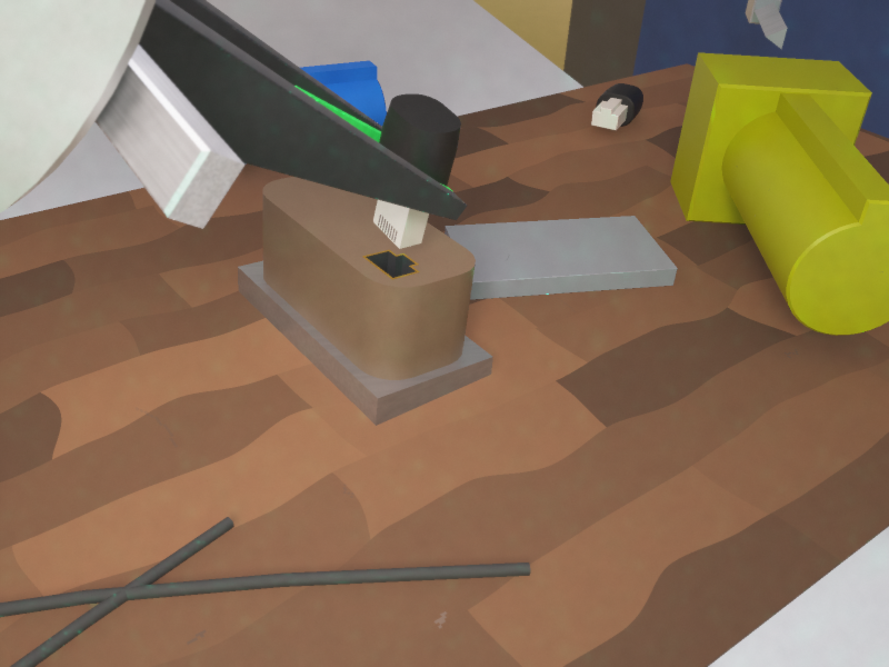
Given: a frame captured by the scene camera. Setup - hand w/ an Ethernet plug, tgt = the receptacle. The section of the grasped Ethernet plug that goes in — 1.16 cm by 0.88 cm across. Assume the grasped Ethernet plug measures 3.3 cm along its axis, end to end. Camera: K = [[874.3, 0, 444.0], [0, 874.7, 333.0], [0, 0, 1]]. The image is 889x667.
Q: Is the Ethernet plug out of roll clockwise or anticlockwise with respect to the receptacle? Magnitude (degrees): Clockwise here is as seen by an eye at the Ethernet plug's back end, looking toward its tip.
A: anticlockwise, 1°
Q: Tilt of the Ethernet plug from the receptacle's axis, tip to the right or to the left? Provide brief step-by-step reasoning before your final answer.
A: Tip at (396, 233)
30 mm back along its center line: (422, 124)
If it were straight, that would be at (406, 113)
The difference has a component of 16.7 px to the right
At about 4.45 px/mm, that's 16.7 / 4.45 = 3.8 mm
Its back end leans asin(3.8 / 30) = 7° that way, so its tip points to the left
So: left
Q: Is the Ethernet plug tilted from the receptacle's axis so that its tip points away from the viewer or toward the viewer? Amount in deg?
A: away, 9°
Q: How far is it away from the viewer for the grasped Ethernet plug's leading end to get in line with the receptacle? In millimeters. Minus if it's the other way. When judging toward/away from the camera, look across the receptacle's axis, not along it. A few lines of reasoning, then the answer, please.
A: Tip at (396, 233), receptacle at (390, 264)
Gap along the axis ≈ 8.4 mm
Pushed straight in, it lands at (394, 263)
Its miss has a component of 1.2 px away from the viewer
Scale that way ≈ 1.89 px/mm
Offset = 1.2 / 1.89 = 0.6 mm
So: -0.6
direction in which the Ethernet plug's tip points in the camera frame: [-0.23, 0.73, 0.64]
